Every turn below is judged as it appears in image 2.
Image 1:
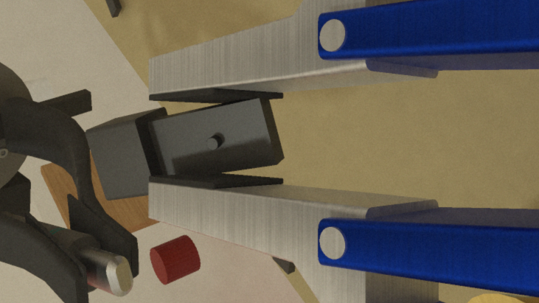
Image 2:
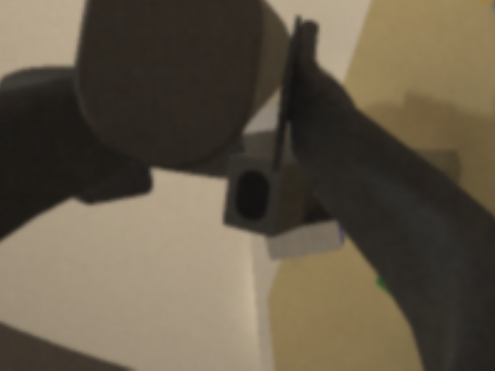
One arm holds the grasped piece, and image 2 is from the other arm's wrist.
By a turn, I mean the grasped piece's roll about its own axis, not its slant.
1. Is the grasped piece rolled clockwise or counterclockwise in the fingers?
Clockwise
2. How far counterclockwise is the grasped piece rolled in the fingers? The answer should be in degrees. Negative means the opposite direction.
-16
